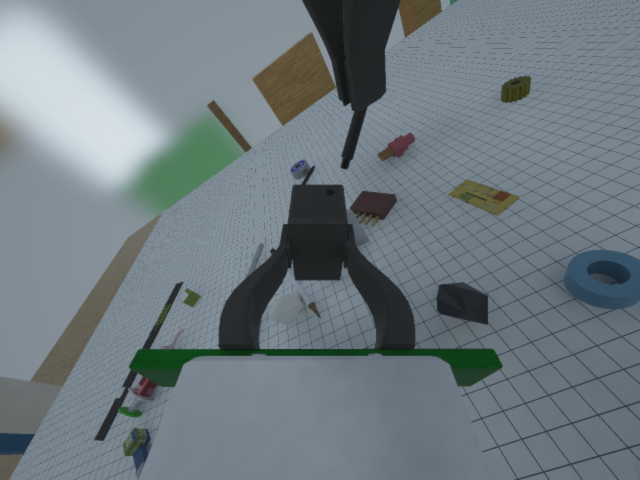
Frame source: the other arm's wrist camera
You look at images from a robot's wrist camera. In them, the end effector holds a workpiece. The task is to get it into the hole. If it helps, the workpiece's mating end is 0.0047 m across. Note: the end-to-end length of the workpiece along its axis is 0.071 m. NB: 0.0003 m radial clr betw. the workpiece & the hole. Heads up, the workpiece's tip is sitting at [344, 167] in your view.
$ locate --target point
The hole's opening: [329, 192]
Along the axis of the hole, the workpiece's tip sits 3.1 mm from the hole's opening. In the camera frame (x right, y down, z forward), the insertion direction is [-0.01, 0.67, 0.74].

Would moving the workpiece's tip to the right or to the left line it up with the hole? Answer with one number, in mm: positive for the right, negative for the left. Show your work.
Tip at [344, 167], hole at [329, 192]
Gap along the axis ≈ 3.1 mm
Pushed straight in, it lands at [343, 172]
Its miss has a component of 12.3 px to the right
Scale that way ≈ 1.81 px/mm
Offset = 12.3 / 1.81 = 6.8 mm
So: -6.8
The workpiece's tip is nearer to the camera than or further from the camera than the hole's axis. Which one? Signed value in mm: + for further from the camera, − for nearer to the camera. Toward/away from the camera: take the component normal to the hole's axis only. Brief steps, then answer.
Tip at [344, 167], hole at [329, 192]
Gap along the axis ≈ 3.1 mm
Pushed straight in, it lands at [343, 172]
Its miss has a component of 20.4 px further from the camera
Scale that way ≈ 1.03 px/mm
Offset = 20.4 / 1.03 = 19.8 mm
So: +19.8
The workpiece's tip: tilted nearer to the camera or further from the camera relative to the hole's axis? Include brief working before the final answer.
Tip at [344, 167]
20 mm back along its center line: [354, 131]
If it were straight, that would be at [347, 131]
The difference has a component of 2.1 px further from the camera
At about 0.82 px/mm, that's 2.1 / 0.82 = 2.6 mm
Its back end leans asin(2.6 / 20) = 7° that way, so its tip points nearer to the camera
So: nearer
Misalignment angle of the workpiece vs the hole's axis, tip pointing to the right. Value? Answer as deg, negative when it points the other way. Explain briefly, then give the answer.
Tip at [344, 167]
20 mm back along its center line: [354, 131]
If it were straight, that would be at [347, 131]
The difference has a component of 7.0 px to the right
At about 1.96 px/mm, that's 7.0 / 1.96 = 3.6 mm
Its back end leans asin(3.6 / 20) = 10° that way, so its tip points to the left
So: -10
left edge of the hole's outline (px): [324, 191]
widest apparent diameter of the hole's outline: 10 px
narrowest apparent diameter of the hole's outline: 6 px
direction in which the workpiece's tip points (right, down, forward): [-0.20, 0.74, 0.65]
